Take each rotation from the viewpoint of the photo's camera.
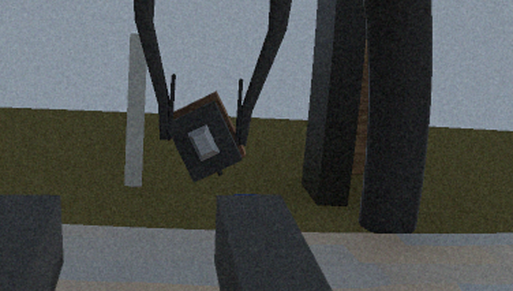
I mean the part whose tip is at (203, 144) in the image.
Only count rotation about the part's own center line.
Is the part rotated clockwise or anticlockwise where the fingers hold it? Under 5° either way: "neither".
anticlockwise
